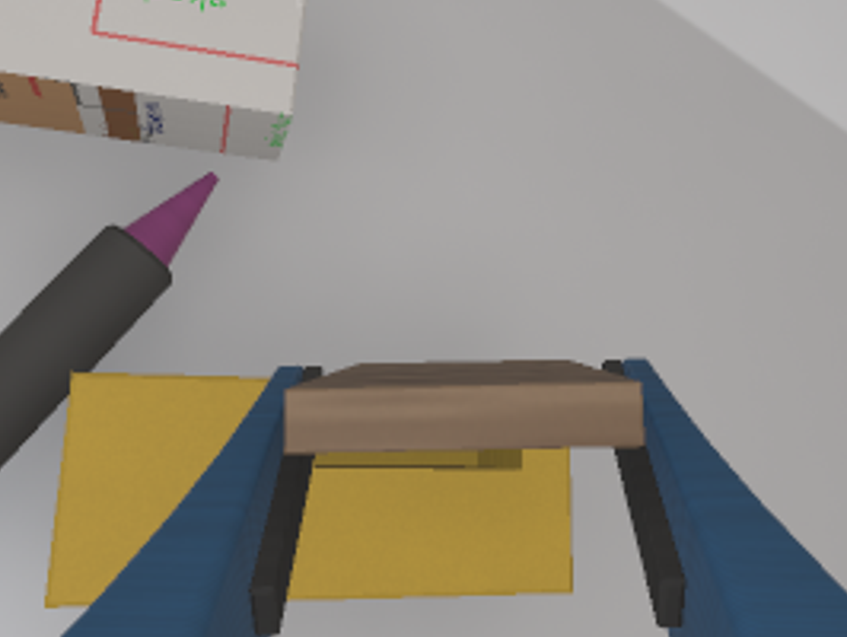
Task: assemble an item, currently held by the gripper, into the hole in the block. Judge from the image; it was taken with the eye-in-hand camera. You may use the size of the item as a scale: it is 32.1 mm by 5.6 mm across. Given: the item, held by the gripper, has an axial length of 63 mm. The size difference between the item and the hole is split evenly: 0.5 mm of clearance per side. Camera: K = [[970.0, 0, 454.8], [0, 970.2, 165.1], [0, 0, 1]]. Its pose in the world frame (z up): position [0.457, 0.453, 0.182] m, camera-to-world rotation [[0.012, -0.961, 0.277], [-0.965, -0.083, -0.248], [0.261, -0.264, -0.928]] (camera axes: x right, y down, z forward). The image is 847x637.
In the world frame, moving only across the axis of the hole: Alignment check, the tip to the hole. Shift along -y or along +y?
+y
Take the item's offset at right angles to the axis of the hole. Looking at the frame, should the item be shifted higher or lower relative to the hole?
Lower
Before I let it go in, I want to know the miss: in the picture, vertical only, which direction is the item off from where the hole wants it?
Up
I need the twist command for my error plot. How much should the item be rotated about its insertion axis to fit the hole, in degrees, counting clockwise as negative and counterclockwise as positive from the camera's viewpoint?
-3°
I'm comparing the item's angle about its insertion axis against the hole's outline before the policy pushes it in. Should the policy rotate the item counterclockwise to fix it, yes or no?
No.
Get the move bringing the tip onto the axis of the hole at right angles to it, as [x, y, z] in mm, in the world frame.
[-9.9, 4.3, 0.0]
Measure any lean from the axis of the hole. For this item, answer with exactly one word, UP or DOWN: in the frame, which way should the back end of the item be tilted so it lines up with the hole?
UP
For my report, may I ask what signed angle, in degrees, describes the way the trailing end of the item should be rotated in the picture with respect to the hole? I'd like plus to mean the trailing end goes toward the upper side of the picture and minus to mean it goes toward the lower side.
+6°
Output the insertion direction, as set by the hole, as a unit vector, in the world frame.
[0.00, 0.00, -1.00]
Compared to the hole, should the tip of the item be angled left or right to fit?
Left.
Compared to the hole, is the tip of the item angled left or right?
Right.
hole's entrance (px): [421, 446]
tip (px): [462, 380]
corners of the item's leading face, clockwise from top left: [358, 363], [566, 359], [568, 396], [358, 400]
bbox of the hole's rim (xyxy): [315, 422, 521, 469]
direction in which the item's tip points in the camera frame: [0.01, 0.16, 0.99]
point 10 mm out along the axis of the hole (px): [437, 447]
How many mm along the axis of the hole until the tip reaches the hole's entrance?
Can't tell exactly when looking along the axis: roughly 6 to 23 mm. A side view would help.
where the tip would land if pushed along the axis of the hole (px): [448, 383]
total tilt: 17°
